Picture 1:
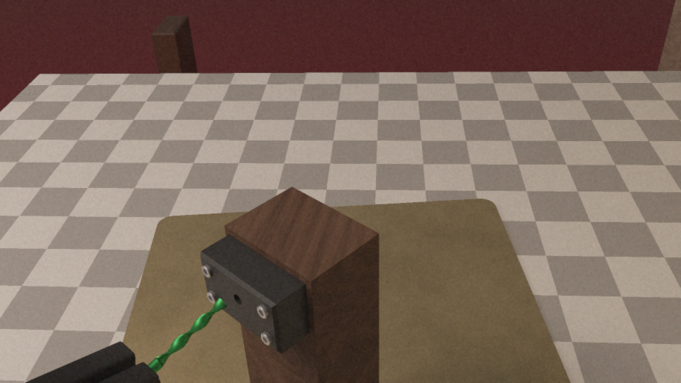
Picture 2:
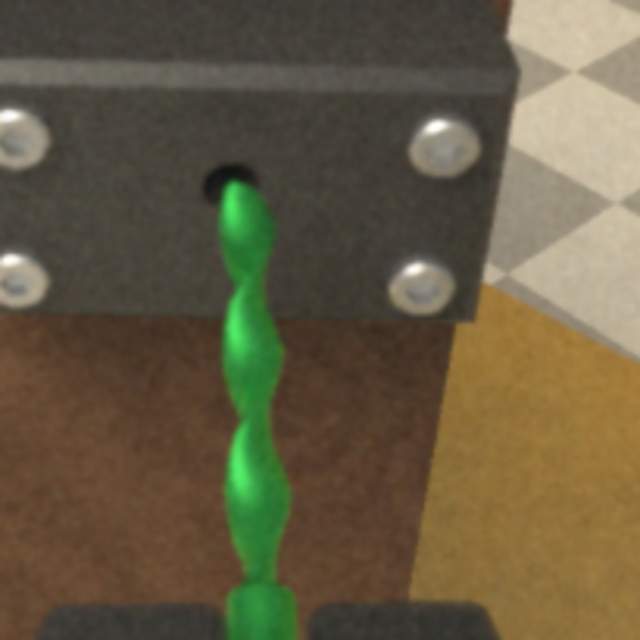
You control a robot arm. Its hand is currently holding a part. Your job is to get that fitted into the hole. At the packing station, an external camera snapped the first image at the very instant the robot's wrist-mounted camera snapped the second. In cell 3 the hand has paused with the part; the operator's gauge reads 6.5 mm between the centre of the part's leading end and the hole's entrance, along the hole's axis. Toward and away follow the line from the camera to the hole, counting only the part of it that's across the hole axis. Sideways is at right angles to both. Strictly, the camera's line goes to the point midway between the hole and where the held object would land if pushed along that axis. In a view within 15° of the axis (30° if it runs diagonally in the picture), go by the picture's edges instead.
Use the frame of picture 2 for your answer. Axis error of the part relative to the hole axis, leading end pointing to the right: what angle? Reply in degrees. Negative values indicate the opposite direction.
4
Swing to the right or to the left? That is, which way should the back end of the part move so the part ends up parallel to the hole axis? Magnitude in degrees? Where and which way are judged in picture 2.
right, 4°
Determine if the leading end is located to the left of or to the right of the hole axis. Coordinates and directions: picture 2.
right
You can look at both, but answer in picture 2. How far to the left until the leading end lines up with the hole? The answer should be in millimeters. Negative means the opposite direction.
1.1
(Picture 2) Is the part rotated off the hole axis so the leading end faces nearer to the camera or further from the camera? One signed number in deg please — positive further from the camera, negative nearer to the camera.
-16
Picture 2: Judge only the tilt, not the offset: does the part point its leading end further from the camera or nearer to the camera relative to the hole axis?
nearer
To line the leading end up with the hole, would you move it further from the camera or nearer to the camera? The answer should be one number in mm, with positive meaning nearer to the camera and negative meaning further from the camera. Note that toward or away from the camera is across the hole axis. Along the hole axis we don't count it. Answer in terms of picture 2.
-3.6
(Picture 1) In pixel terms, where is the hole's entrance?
x=237, y=299
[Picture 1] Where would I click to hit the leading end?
x=223, y=302
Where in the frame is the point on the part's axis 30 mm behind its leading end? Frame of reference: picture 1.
x=157, y=363
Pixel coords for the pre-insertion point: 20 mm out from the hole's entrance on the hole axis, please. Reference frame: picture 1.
x=193, y=329
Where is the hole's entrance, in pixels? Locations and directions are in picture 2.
x=231, y=186
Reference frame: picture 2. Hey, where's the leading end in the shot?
x=247, y=197
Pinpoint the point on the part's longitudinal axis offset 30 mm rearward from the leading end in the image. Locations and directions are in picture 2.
x=261, y=607
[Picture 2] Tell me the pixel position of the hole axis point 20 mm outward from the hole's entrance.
x=250, y=367
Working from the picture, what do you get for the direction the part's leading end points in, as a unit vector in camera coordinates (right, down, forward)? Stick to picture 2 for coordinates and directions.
[0.02, -0.72, 0.69]
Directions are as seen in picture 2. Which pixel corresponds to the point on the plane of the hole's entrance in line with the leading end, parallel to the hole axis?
x=241, y=146
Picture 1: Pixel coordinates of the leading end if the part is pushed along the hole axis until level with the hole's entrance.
x=237, y=292
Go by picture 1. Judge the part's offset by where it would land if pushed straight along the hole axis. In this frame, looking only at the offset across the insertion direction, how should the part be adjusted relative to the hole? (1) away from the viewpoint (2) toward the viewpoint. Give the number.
1
